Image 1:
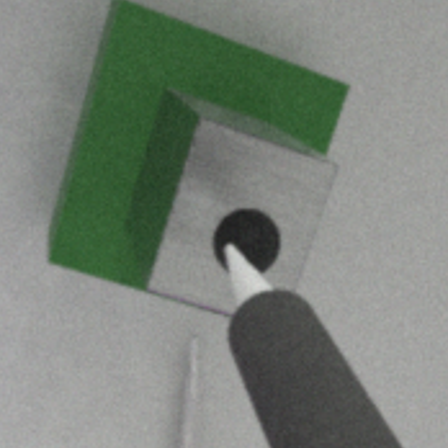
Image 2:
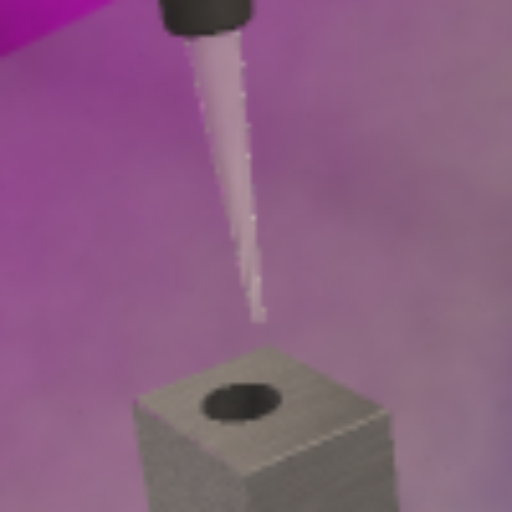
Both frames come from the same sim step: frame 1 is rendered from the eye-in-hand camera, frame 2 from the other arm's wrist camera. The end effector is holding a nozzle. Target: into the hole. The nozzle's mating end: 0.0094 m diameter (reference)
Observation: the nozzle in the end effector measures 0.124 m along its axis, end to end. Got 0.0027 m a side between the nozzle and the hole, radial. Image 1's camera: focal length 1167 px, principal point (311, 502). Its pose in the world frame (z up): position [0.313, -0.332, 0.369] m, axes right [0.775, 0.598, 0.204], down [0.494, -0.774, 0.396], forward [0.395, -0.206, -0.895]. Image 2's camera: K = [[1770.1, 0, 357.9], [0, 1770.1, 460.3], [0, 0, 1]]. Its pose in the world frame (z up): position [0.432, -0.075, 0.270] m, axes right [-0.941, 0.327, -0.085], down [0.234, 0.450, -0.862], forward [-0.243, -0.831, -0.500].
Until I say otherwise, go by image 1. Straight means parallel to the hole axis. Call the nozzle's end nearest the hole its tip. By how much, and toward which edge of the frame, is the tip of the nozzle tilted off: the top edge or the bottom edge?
3° toward the top edge
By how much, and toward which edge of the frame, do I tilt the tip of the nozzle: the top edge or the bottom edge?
3° toward the bottom edge
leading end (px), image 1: (229, 249)
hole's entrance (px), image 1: (246, 243)
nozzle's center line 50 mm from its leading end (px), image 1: (270, 328)
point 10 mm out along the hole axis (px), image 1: (254, 252)
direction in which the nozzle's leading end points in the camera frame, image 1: [-0.19, -0.44, 0.87]
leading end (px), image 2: (258, 319)
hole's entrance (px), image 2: (240, 402)
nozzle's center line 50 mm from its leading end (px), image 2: (212, 39)
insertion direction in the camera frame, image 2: [0.09, 0.86, 0.50]
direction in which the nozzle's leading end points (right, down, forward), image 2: [0.12, 0.88, 0.46]
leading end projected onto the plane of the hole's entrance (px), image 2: (267, 390)
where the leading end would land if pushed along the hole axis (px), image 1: (220, 236)
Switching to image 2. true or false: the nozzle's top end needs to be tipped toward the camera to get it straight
true
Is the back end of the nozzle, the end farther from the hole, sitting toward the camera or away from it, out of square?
Away from it
